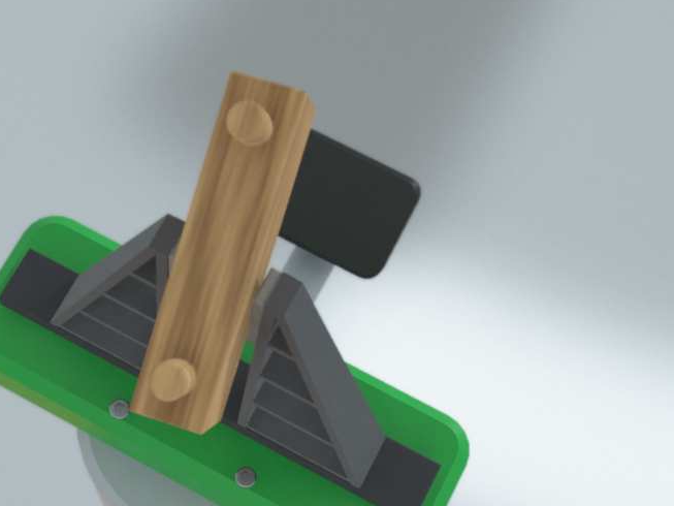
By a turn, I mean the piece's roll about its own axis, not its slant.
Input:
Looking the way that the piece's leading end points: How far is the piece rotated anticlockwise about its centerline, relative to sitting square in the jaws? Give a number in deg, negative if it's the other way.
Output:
-10.1
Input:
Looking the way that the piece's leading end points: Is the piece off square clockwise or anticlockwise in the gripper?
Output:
clockwise
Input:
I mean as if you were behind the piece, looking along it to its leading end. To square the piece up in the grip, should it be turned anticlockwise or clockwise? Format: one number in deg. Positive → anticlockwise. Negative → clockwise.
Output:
10.1
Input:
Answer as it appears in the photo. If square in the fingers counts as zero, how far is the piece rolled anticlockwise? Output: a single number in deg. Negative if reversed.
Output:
10.1
